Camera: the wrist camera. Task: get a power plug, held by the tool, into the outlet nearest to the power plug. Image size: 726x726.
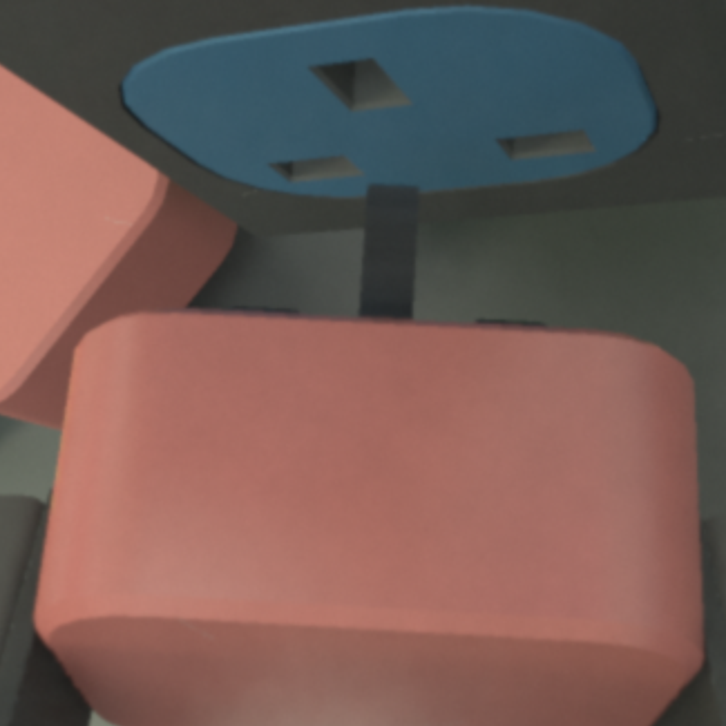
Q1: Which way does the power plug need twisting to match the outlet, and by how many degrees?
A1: Counterclockwise, 20.4°
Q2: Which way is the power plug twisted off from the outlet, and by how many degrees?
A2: Clockwise, 20.4°
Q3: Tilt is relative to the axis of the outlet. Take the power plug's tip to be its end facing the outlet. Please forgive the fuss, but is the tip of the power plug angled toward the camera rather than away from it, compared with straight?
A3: No
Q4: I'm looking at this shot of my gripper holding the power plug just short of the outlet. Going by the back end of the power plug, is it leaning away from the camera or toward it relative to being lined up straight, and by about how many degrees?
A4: Toward the camera, 17.7°
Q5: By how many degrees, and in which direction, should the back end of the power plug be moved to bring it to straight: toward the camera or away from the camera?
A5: 17.7°, away from the camera
